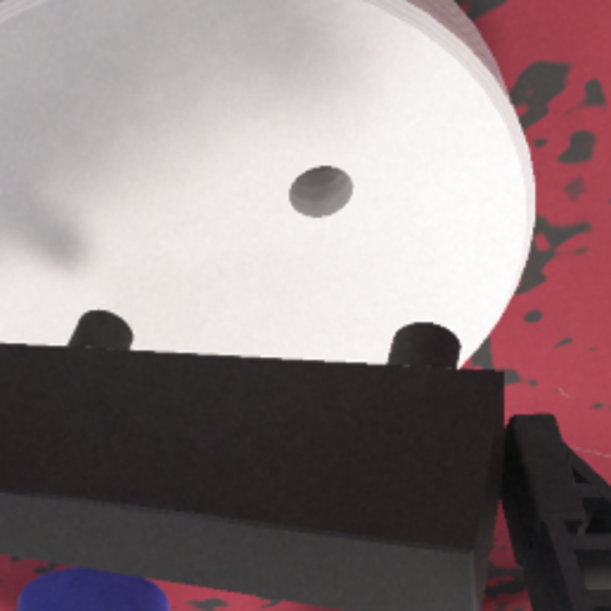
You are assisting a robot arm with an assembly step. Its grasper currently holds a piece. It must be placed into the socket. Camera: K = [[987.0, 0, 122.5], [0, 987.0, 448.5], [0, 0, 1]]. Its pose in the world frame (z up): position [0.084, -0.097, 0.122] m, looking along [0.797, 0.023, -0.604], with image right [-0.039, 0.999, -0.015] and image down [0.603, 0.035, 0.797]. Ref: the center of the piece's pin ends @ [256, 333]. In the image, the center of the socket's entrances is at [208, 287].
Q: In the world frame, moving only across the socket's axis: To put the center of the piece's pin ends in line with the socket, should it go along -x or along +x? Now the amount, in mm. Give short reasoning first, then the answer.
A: Move right ≈ -6.2 mm, along [-0.18, 0.98, 0.00]
Move to the far side ≈ 5.2 mm, along [0.98, 0.18, 0.00]
x: -6.2 × -0.18 + 5.2 × 0.98 = 6.2 mm
Answer: +x, 6.2 mm

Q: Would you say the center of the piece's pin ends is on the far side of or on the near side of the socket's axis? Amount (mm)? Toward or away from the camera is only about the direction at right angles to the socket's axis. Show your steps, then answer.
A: Leading end at [256, 333], socket at [208, 287]
Gap along the axis ≈ 15.4 mm
Pushed straight in, it lands at [248, 256]
Its miss has a component of 26.3 px to the near side
Scale that way ≈ 5.02 px/mm
Offset = 26.3 / 5.02 = 5.2 mm
Answer: near side, 5.2 mm

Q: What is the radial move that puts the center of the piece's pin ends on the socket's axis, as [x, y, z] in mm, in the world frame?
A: [6.3, -5.2, 0.0]

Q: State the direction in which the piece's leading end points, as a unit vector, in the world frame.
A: [-0.08, 0.31, -0.95]

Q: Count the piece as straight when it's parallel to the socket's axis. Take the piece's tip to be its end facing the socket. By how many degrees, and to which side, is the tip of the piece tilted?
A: 19° to the right

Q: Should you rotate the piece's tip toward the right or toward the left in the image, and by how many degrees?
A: Toward the left, 19°

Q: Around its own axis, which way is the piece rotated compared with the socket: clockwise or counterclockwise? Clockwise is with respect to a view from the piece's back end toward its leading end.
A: clockwise

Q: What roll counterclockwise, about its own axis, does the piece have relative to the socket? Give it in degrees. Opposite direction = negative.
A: -34

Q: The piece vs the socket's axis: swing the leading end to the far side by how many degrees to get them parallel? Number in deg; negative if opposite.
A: 1

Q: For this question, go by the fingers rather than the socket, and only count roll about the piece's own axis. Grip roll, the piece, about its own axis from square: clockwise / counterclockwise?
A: counterclockwise

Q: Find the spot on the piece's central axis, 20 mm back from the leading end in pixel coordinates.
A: [214, 450]

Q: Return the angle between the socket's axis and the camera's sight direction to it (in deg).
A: 44 deg

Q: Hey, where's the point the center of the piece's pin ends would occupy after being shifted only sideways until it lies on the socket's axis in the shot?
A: [212, 363]

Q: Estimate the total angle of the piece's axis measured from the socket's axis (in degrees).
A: 19 deg
